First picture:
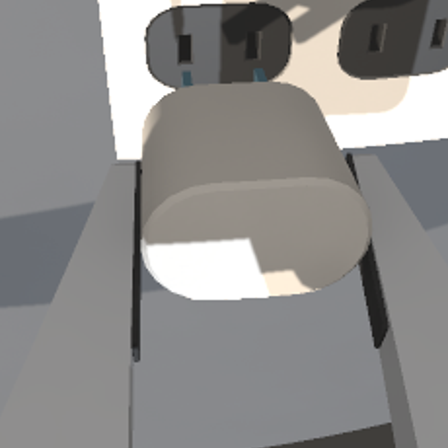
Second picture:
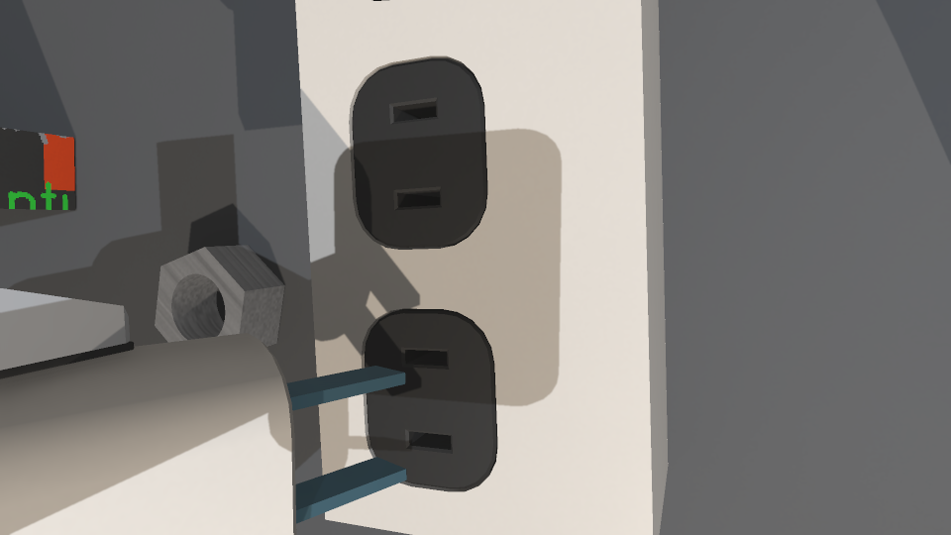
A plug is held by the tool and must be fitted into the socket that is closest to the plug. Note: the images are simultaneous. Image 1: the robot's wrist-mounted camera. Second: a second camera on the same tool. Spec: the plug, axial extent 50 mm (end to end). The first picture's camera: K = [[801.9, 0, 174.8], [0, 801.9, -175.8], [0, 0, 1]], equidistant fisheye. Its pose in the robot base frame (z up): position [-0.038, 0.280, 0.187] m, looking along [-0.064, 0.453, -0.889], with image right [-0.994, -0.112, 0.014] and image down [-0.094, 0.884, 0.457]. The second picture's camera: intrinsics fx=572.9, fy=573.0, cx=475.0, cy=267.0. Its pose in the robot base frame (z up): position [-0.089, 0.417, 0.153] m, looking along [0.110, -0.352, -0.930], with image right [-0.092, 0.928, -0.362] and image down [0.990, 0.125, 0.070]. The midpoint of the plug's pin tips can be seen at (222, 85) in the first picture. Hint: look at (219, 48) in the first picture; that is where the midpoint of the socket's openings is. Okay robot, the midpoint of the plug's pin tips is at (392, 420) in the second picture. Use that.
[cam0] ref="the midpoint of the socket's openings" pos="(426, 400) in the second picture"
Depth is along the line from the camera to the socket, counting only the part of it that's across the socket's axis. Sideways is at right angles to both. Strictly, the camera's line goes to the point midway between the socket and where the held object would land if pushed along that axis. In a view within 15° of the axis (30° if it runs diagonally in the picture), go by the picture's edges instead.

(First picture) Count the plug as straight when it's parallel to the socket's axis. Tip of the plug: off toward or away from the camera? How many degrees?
Away, 22°
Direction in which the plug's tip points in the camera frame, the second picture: [0.69, -0.04, 0.73]
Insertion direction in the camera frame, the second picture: [0.36, -0.07, 0.93]
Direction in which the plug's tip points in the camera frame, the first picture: [-0.04, -0.09, 1.00]
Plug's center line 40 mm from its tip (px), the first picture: (249, 204)
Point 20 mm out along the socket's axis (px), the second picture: (351, 448)
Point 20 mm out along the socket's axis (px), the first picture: (225, 128)
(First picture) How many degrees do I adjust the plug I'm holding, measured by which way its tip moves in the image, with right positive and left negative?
3°
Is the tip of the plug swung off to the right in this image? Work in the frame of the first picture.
No.
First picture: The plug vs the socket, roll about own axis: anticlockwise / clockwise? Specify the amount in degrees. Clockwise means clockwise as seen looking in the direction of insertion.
Clockwise, 1 deg
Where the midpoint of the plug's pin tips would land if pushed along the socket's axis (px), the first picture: (219, 47)
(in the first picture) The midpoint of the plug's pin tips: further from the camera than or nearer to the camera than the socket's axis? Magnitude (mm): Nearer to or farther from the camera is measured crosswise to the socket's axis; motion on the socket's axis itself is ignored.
Nearer, 0.2 mm
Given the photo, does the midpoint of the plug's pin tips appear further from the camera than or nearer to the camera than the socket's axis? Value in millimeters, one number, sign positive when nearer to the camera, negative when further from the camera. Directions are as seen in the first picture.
0.2
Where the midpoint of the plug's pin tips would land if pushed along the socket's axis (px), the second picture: (425, 399)
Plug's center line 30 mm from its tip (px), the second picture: (146, 492)
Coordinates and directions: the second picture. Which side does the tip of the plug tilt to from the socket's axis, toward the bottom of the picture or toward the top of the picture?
Down
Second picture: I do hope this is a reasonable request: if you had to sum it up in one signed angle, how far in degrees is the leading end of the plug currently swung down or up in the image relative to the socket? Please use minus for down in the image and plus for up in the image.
-13°
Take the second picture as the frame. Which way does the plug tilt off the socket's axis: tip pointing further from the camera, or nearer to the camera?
Nearer
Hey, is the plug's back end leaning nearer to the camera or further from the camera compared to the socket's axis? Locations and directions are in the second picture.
Further
